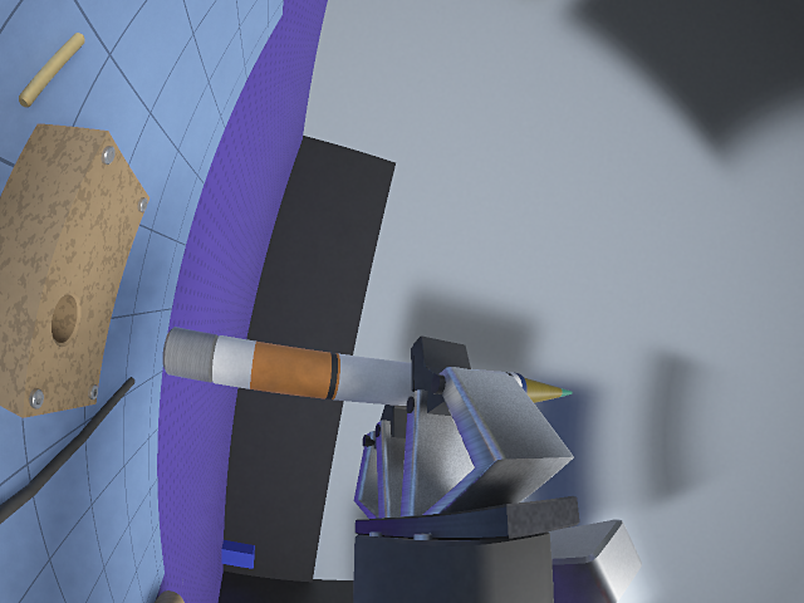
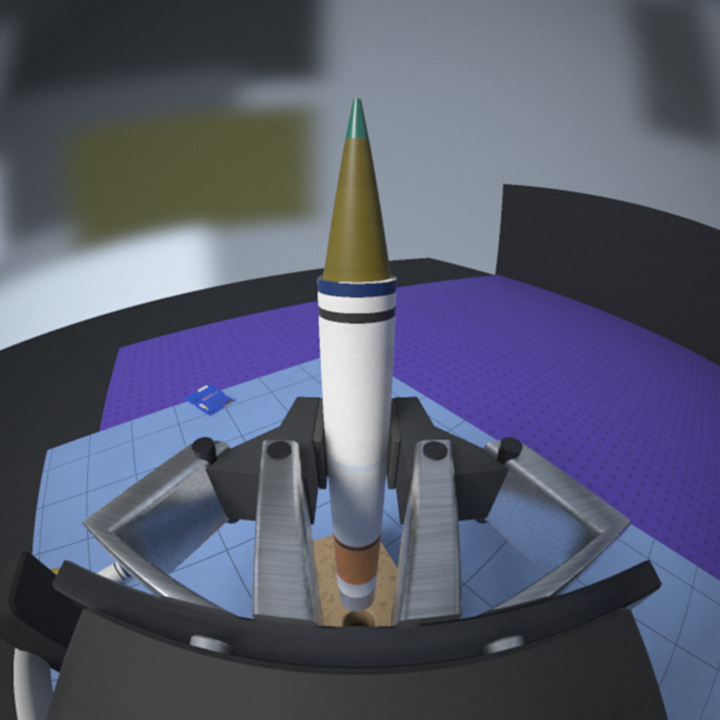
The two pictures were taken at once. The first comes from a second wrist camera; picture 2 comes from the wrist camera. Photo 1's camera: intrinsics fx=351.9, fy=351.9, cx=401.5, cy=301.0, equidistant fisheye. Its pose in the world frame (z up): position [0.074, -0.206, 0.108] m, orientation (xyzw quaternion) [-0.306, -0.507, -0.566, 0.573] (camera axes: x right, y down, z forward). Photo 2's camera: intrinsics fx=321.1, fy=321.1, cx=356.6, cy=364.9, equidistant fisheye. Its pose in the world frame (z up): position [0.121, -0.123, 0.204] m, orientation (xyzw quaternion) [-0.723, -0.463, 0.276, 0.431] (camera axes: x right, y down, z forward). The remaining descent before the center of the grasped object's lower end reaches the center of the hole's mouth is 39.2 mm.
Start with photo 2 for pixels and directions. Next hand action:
Swing the grasped object's back end 4° towards the camera, pivoting on its leading end. Shift the grasped object 1.2 mm right. Then guide it straight in.
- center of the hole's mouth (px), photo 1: [66, 319]
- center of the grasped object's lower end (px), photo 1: [168, 350]
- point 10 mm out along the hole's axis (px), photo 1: [90, 327]
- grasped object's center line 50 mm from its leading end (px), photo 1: [335, 376]
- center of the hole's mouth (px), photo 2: [359, 622]
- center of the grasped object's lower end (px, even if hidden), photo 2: [357, 597]
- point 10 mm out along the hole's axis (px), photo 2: [359, 616]
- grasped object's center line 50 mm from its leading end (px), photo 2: [357, 526]
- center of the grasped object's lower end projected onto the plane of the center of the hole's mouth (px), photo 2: [357, 622]
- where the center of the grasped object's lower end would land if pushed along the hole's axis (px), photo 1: [65, 317]
